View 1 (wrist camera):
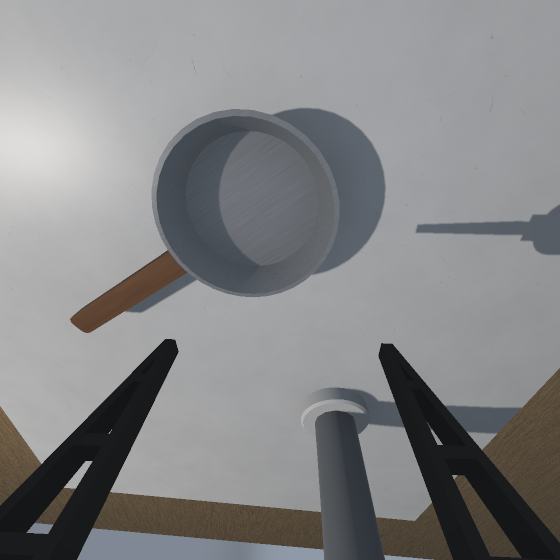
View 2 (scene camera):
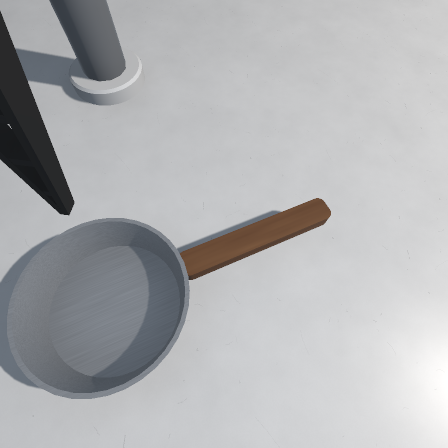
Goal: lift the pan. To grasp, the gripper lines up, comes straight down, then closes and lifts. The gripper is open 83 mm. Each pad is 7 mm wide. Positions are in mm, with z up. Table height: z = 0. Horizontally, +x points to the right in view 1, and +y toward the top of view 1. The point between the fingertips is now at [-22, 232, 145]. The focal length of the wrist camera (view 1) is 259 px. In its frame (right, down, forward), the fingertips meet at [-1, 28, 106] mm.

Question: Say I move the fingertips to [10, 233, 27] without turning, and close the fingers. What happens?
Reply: It swings in the fingers, since they grip too far from its center of mass.
